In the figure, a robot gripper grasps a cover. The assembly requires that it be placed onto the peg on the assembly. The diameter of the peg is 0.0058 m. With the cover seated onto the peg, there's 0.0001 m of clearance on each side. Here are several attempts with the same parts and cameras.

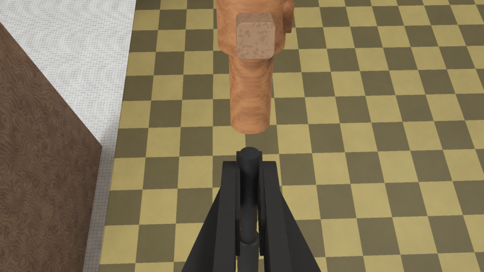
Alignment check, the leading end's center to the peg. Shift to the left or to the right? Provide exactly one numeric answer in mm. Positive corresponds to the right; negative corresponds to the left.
0.0
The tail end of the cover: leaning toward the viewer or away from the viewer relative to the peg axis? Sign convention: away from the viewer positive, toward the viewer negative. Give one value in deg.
0
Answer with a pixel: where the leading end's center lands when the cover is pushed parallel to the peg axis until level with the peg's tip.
[249, 153]
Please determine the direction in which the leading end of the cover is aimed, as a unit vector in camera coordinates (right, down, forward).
[0.00, 0.80, 0.61]

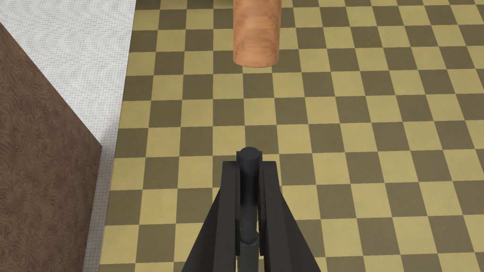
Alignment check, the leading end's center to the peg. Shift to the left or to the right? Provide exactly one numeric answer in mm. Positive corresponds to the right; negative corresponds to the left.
-1.1
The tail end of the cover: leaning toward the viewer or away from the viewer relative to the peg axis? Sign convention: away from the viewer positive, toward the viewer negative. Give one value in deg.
9
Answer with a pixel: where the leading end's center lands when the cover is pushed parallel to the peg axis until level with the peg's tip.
[253, 155]
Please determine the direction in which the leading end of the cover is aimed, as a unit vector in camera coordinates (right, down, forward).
[-0.01, 0.88, 0.48]

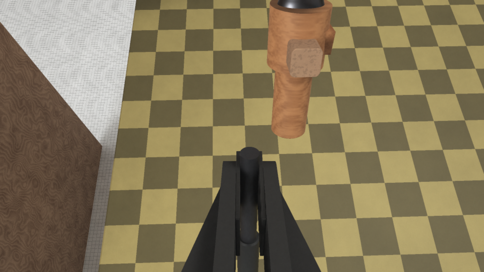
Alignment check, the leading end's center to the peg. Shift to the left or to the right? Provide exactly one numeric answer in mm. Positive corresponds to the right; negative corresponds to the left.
-11.2
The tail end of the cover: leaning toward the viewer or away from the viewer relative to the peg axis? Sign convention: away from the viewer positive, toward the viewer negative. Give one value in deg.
1
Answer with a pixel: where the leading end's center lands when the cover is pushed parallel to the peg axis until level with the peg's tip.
[288, 129]
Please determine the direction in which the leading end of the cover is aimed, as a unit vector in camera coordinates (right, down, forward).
[-0.01, 0.80, 0.60]

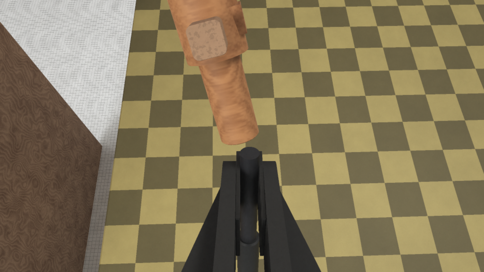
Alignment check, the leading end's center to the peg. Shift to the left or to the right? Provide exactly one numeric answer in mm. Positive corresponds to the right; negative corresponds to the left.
2.7
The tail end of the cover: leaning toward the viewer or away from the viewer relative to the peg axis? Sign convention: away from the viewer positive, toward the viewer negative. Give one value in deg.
12
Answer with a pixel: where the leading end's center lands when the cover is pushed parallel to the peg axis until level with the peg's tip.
[240, 156]
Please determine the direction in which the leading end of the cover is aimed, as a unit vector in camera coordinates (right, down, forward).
[0.24, 0.88, 0.41]

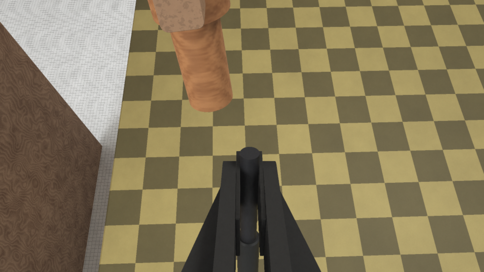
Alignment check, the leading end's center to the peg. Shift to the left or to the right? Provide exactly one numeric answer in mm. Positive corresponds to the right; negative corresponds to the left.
9.9
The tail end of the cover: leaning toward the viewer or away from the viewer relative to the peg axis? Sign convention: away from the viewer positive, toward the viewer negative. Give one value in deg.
-7
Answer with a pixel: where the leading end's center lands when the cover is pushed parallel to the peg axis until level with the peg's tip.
[215, 164]
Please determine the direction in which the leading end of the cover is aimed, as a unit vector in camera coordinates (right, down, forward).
[0.11, 0.71, 0.70]

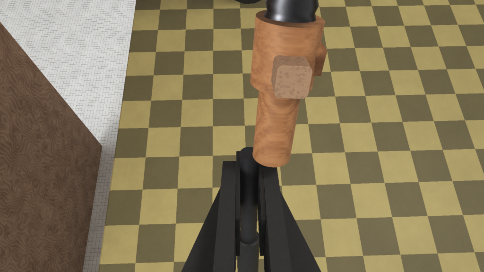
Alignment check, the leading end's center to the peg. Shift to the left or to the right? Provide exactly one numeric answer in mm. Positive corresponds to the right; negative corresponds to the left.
-6.2
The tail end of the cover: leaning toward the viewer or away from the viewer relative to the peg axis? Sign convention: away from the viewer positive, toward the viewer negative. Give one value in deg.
5
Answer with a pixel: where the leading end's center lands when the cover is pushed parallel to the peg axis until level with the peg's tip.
[271, 158]
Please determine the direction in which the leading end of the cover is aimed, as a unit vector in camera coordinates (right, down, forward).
[-0.07, 0.84, 0.54]

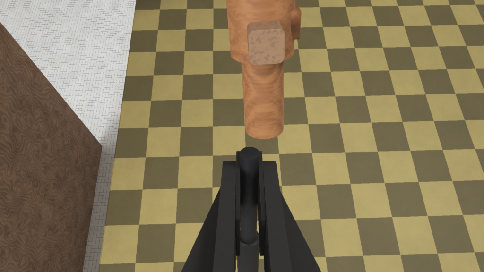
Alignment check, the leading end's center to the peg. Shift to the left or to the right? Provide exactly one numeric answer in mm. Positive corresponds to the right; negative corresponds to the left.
-4.0
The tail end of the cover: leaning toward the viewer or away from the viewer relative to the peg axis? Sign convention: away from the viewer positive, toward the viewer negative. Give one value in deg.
3
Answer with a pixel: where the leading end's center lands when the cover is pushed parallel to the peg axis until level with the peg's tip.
[263, 149]
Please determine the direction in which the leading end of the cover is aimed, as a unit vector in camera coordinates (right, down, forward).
[0.06, 0.82, 0.56]
